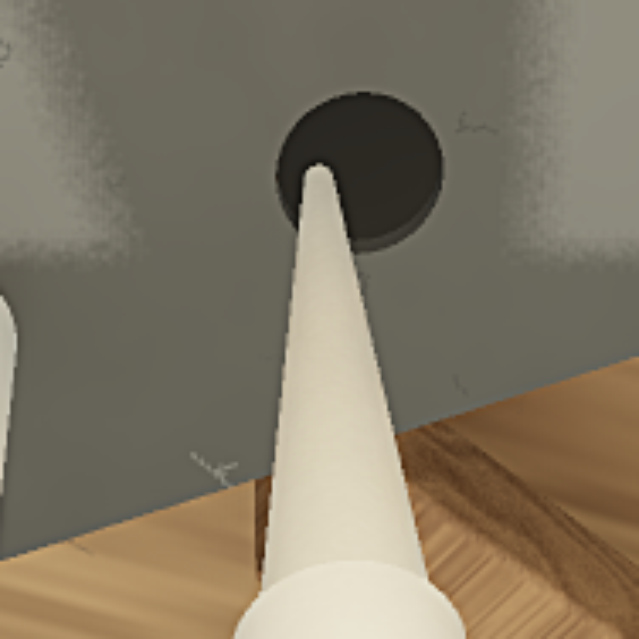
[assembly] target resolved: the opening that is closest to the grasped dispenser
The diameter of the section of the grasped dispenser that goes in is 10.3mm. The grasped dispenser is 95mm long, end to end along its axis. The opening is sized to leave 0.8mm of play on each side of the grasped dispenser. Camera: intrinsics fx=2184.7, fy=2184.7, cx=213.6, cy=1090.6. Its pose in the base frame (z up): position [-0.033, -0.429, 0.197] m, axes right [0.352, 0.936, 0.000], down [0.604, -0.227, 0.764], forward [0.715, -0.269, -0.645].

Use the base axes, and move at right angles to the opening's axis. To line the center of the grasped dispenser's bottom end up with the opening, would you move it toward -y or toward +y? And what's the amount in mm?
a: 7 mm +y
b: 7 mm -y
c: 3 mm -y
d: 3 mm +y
d

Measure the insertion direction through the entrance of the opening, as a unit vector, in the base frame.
[0.00, 0.00, -1.00]

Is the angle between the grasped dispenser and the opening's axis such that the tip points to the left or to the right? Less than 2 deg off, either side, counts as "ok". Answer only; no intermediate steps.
ok

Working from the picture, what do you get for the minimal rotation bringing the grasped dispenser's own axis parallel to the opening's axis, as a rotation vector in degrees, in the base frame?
[0, 0, 0]

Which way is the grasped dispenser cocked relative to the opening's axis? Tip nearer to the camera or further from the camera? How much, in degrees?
0 deg

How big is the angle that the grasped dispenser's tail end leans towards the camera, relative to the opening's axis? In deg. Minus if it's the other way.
0

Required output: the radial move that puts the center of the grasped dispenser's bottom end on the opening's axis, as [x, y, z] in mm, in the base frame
[0.8, 2.8, 0.0]
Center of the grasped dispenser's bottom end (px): (318, 179)
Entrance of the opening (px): (359, 175)
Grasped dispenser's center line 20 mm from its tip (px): (328, 332)
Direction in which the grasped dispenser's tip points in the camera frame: [0.00, -0.76, 0.65]
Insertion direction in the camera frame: [0.00, -0.76, 0.65]
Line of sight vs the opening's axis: 27 deg

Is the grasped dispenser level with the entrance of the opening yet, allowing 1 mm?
Yes
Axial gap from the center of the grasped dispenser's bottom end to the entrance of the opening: 0 mm
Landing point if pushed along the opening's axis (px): (318, 178)
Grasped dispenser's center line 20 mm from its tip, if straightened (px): (328, 332)
